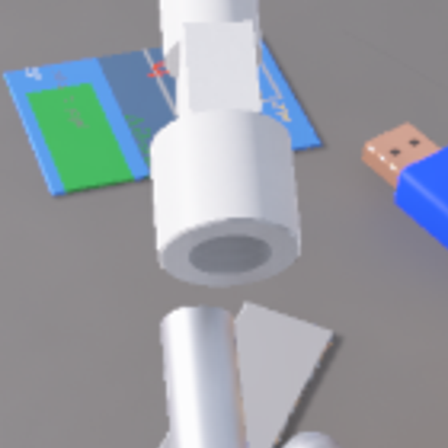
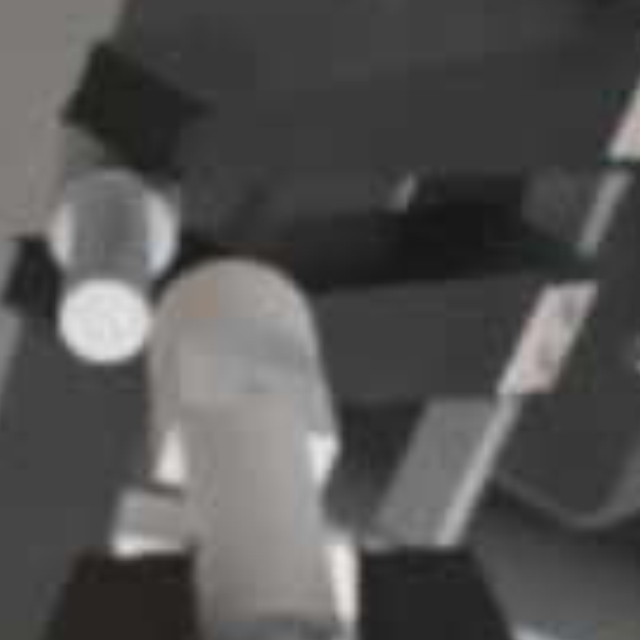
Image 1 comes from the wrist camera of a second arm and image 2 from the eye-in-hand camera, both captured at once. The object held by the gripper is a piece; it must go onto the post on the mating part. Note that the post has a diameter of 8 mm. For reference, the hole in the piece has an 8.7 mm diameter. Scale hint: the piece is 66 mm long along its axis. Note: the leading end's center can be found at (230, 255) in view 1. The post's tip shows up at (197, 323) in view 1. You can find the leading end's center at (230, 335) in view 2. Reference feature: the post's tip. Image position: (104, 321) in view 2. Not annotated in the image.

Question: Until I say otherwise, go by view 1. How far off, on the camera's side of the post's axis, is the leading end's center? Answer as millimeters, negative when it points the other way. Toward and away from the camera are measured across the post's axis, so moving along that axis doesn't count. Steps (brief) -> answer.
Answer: View 1: leading end at (230, 255), post at (197, 323)
View 2: leading end at (230, 335), post at (104, 321)
Let g be the gap along the axis, d the offset away from view 1's camera, and s the offset to the right in view 1
s ≈ 4.2 mm
In view 1 it looks 6.6 mm out along the axis: 0.89 g - 0.45 d + 0.01 s = 6.6
In view 2 it looks 11.4 mm across the axis (right is positive): -0.95 d + 0.31 s = 11.4
Solving: g = 2.0 mm, d = -10.6 mm
Answer: 10.6
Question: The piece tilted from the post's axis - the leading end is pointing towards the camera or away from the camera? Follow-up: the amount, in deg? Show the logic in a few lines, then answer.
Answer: Leading end at (230, 255)
30 mm back along its center line: (209, 9)
If it were straight, that would be at (203, 16)
The difference has a component of 7.0 px towards the camera
At about 5.86 px/mm, that's 7.0 / 5.86 = 1.2 mm
Its rear end leans asin(1.2 / 30) = 2° that way, so its leading end points away from the camera
Answer: 2° away
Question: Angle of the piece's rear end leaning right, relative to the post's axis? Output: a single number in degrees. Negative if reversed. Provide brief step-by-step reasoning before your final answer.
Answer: Leading end at (230, 255)
30 mm back along its center line: (209, 9)
If it were straight, that would be at (203, 16)
The difference has a component of 5.8 px right
At about 9.11 px/mm, that's 5.8 / 9.11 = 0.6 mm
Its rear end leans asin(0.6 / 30) = 1° that way, so its leading end points left
Answer: 1
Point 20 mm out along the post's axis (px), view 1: (181, 166)
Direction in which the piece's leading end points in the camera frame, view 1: [0.07, 0.95, -0.32]
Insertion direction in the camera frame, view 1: [0.09, 0.93, -0.36]
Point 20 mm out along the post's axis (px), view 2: (96, 423)
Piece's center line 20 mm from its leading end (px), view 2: (244, 438)
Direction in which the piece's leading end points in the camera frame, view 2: [-0.08, -0.50, 0.86]
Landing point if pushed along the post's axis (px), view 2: (230, 325)
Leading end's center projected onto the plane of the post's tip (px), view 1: (232, 272)
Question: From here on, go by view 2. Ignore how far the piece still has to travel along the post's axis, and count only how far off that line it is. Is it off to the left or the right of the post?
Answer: right
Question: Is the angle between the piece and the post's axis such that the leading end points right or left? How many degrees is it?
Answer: 3° left
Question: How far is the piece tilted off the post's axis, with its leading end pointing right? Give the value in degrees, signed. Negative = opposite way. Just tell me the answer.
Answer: -3
